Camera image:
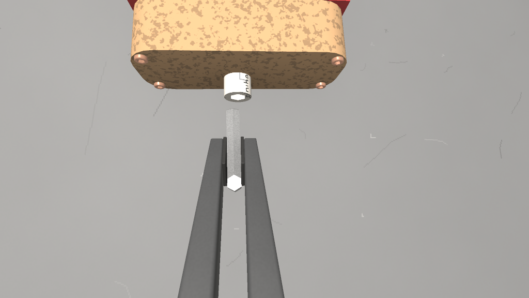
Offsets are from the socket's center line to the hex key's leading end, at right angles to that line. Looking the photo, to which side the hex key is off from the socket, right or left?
Left
